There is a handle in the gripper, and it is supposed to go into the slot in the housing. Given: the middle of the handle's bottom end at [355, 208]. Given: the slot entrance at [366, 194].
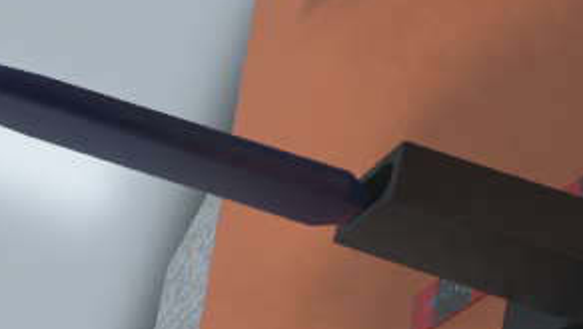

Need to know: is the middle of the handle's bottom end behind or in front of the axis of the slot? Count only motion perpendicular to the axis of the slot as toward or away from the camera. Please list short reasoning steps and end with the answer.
Leading end at [355, 208], slot at [366, 194]
Gap along the axis ≈ 1.9 mm
Pushed straight in, it lands at [368, 212]
Its miss has a component of 9.3 px toward the viewer
Scale that way ≈ 2.25 px/mm
Offset = 9.3 / 2.25 = 4.1 mm
So: In front
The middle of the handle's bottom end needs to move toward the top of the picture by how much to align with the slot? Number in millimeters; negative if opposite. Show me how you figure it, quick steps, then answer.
Leading end at [355, 208], slot at [366, 194]
Gap along the axis ≈ 1.9 mm
Pushed straight in, it lands at [368, 212]
Its miss has a component of 16.6 px toward the bottom of the picture
Scale that way ≈ 6.94 px/mm
Offset = 16.6 / 6.94 = 2.4 mm
So: +2.4
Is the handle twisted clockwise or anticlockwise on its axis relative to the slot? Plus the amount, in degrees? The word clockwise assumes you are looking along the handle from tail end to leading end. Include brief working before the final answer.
Across its leading end, its midline runs from [353, 217] to [357, 199]
Matched to the slot, that would run from [353, 217] to [357, 199]
So it's rolled about 0°
So: 0 degrees
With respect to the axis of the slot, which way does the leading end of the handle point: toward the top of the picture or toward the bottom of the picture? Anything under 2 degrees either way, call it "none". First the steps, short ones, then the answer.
Leading end at [355, 208]
50 mm back along its center line: [33, 106]
If it were straight, that would be at [34, 102]
The difference has a component of 3.9 px toward the bottom of the picture
At about 6.74 px/mm, that's 3.9 / 6.74 = 0.6 mm
Its tail end leans asin(0.6 / 50) = 1° that way, so its leading end points toward the top of the picture
So: none
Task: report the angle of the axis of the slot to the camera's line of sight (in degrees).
72 degrees
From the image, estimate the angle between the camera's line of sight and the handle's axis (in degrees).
72 degrees
